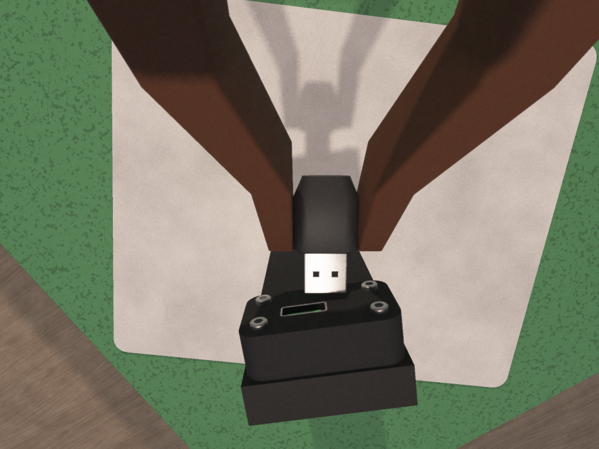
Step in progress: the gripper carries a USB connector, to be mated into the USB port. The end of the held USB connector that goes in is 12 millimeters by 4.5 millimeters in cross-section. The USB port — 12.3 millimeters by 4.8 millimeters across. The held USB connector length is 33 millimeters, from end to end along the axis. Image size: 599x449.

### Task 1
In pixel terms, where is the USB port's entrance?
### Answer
(303,309)
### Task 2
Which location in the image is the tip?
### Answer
(324,290)
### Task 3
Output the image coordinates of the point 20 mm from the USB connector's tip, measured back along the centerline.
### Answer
(325,223)
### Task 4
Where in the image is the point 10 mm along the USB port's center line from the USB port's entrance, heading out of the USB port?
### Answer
(298,276)
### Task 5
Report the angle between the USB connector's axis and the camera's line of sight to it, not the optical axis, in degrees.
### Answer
70
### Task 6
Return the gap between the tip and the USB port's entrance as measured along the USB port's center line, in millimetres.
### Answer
2.9
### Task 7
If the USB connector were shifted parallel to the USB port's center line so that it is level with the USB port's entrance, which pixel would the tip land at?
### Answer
(325,299)
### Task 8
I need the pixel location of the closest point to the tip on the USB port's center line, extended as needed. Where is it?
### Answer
(302,299)
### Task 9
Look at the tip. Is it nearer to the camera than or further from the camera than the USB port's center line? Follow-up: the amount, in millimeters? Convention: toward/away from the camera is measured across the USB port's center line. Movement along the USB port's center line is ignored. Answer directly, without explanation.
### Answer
3.8 mm further
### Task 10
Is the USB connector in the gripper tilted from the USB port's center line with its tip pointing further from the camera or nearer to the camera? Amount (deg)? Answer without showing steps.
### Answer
4 deg nearer
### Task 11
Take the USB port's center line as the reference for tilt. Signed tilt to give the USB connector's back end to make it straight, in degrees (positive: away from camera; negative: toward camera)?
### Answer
-4°
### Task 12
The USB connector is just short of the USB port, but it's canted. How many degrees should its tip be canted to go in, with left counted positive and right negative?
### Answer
-8°
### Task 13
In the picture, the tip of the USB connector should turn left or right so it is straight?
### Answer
right
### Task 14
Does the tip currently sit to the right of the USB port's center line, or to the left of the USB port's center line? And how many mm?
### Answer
6.7 mm right
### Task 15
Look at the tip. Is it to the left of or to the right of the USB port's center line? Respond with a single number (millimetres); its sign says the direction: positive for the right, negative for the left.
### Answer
6.7
